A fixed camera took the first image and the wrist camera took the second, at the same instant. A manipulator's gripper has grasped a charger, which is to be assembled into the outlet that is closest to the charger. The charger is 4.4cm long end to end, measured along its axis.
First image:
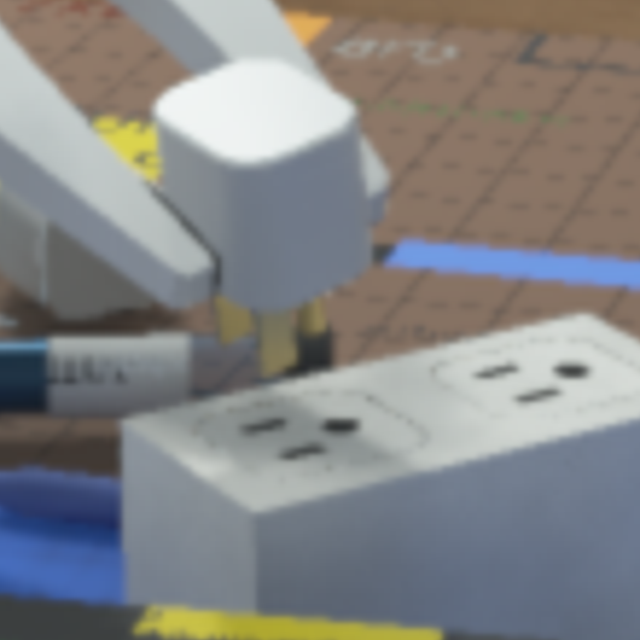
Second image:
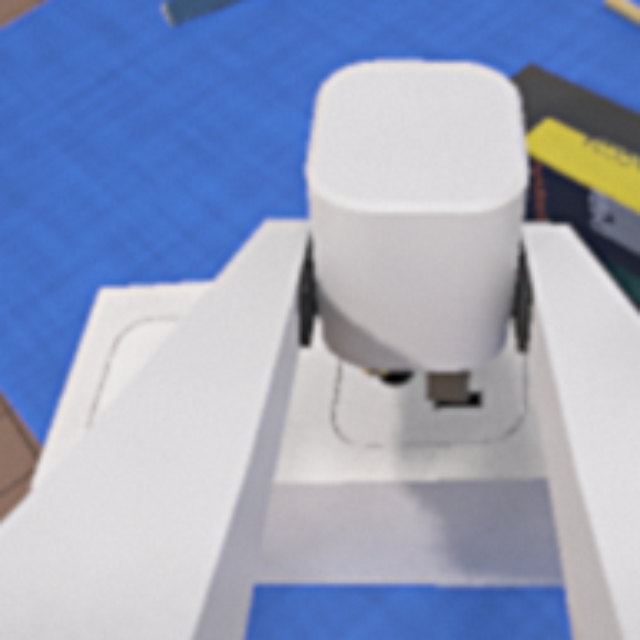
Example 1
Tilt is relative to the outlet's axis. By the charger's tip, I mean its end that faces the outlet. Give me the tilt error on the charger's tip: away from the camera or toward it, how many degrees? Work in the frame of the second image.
Toward the camera, 3.9°
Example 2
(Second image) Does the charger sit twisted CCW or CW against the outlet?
It sits twisted 3.9° CCW.
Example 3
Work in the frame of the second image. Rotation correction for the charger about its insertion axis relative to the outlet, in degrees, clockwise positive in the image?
+3.9
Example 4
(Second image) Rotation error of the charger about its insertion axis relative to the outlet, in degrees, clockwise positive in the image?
-3.9
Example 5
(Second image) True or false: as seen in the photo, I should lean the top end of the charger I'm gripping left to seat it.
True
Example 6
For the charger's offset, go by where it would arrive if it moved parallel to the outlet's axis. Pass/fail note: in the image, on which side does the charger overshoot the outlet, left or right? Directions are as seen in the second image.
Left
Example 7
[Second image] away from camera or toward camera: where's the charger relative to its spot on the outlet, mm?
toward camera, 8.4 mm
